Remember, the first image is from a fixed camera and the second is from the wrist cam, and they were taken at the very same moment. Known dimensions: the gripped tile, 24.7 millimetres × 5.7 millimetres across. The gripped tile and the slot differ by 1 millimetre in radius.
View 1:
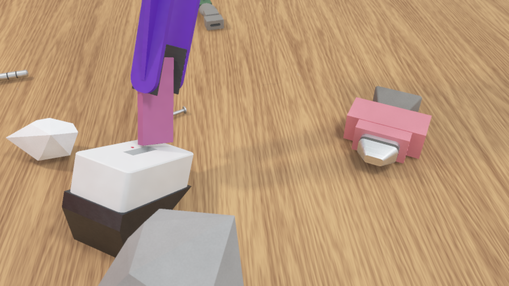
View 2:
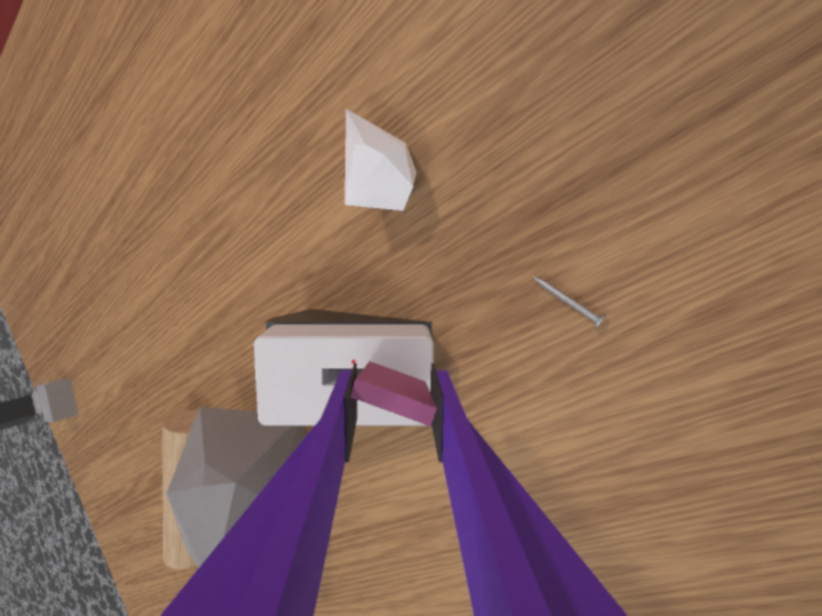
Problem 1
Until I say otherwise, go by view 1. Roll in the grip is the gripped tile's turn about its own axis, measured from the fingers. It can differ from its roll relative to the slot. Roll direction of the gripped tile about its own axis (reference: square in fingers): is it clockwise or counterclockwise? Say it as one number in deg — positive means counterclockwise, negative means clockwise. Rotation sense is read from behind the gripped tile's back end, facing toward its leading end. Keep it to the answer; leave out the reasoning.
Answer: -20

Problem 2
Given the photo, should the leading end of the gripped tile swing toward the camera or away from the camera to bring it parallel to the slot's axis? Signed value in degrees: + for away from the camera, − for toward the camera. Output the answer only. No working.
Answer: 6

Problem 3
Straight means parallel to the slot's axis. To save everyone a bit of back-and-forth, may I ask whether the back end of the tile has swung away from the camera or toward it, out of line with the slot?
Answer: Away

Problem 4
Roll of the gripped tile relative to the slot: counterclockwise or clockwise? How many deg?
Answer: Clockwise, 20 degrees

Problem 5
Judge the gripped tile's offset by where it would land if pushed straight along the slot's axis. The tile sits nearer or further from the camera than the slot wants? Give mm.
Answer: Further, 14.9 mm.

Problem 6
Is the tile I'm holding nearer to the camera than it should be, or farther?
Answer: It's farther than it should be.

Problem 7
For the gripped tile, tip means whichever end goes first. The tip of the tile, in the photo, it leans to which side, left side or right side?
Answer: right

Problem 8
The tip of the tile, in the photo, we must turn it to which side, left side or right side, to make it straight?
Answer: left
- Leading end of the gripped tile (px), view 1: [155, 143]
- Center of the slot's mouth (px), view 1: [140, 150]
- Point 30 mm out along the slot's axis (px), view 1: [148, 105]
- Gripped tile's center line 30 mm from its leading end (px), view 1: [155, 98]
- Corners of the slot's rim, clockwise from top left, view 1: [122, 151], [148, 146], [157, 149], [133, 155]
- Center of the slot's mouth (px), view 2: [353, 377]
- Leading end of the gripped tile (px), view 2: [395, 377]
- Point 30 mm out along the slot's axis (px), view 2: [346, 404]
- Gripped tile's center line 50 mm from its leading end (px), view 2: [393, 398]
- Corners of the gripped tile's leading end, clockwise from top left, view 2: [369, 360], [425, 381], [420, 394], [364, 373]
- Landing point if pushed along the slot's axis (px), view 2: [395, 375]
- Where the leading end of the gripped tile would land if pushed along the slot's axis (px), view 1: [155, 146]
